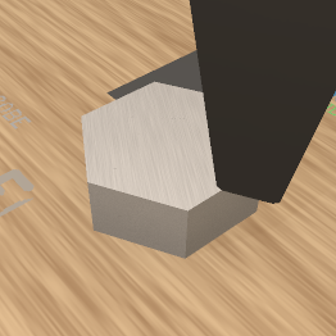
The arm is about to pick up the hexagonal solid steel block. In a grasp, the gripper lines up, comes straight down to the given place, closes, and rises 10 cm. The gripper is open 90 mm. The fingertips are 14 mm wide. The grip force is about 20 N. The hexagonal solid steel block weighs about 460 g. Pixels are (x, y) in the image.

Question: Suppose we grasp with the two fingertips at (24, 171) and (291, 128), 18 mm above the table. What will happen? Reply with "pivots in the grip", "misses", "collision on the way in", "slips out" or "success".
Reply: success
